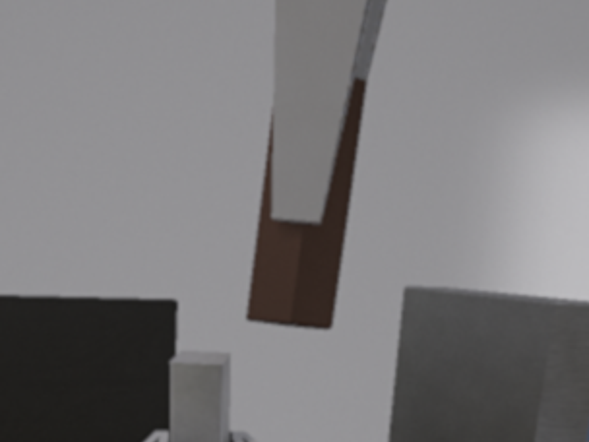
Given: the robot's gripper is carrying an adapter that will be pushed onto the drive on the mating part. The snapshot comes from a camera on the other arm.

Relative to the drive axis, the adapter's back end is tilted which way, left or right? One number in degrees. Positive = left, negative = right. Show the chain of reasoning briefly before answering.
Leading end at (287, 324)
10 mm back along its center line: (294, 273)
If it were straight, that would be at (289, 273)
The difference has a component of 5.4 px right
At about 5.11 px/mm, that's 5.4 / 5.11 = 1.1 mm
Its back end leans asin(1.1 / 10) = 6° that way, so its leading end points left
So: -6

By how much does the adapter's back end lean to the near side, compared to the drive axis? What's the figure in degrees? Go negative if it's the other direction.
-13

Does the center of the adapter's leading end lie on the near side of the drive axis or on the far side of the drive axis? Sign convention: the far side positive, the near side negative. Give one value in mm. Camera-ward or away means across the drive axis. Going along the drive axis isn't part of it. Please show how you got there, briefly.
Leading end at (287, 324), drive at (201, 357)
Gap along the axis ≈ 2.4 mm
Pushed straight on, it lands at (287, 336)
Its miss has a component of 21.7 px to the far side
Scale that way ≈ 1.15 px/mm
Offset = 21.7 / 1.15 = 18.9 mm
So: +18.9

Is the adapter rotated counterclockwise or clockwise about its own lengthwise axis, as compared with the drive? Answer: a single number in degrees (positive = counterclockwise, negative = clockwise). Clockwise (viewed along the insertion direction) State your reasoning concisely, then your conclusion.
Across its leading end, its midline runs from (248, 321) to (329, 328)
Matched to the drive, that would run from (243, 319) to (333, 329)
So it's rolled about 22° clockwise
So: -22

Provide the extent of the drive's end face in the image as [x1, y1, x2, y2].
[169, 350, 231, 365]

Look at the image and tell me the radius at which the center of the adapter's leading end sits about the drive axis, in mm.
24.9
